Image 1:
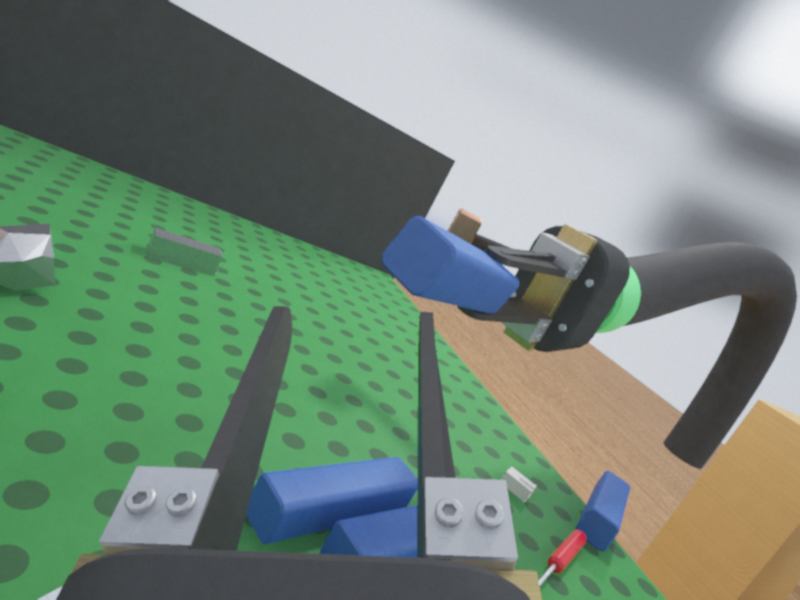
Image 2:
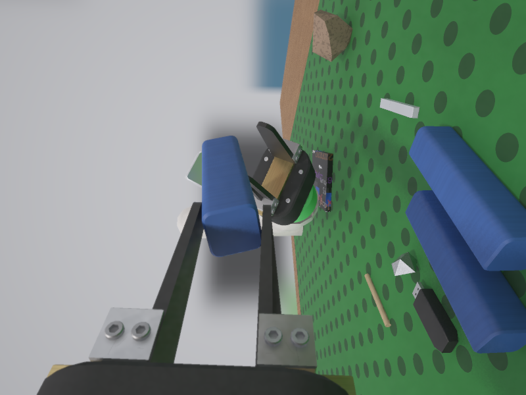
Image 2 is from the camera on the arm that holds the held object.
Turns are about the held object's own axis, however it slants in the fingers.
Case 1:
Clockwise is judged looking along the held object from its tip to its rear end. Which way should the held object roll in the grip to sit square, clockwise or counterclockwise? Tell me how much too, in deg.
10.4° counterclockwise
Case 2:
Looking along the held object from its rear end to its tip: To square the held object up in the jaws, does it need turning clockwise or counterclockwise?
Clockwise
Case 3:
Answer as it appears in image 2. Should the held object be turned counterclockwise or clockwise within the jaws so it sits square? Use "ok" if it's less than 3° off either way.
Clockwise
